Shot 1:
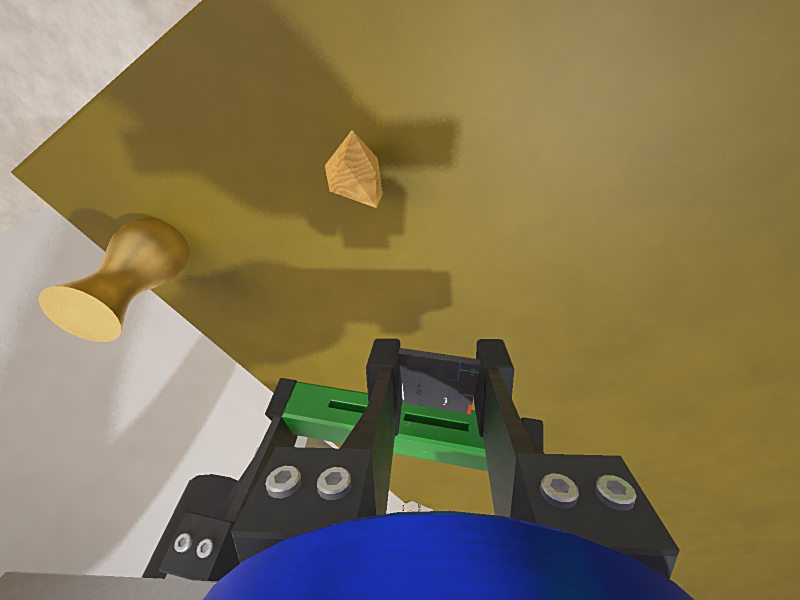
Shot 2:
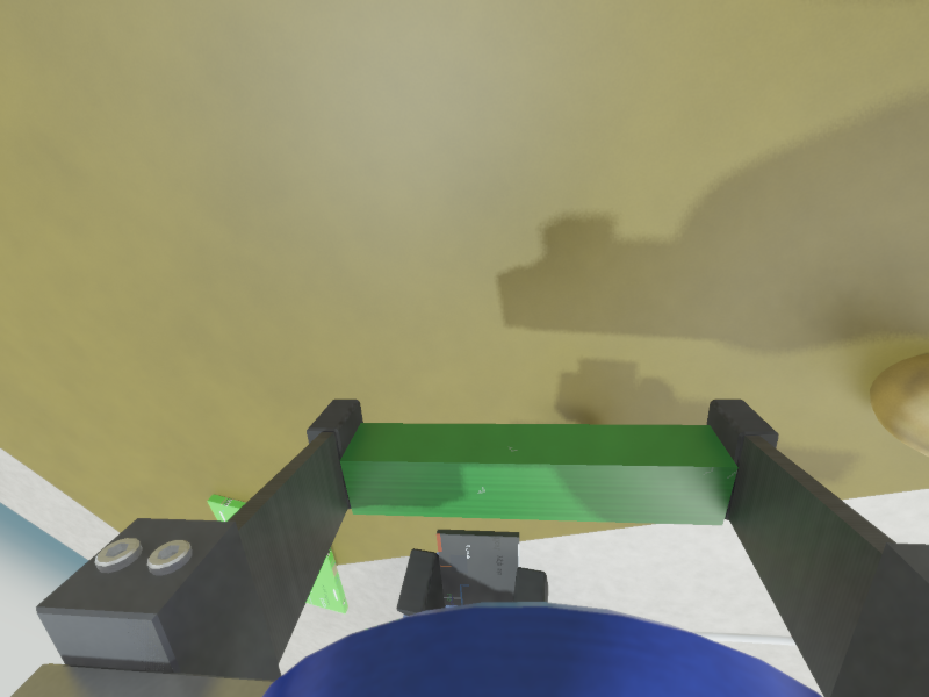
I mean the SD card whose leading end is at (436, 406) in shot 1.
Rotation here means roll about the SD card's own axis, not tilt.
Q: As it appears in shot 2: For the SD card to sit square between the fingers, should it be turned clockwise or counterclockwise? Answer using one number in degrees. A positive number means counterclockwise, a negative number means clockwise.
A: -9
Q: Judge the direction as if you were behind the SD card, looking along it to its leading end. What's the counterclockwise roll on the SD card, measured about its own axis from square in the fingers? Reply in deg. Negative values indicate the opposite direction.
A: -9
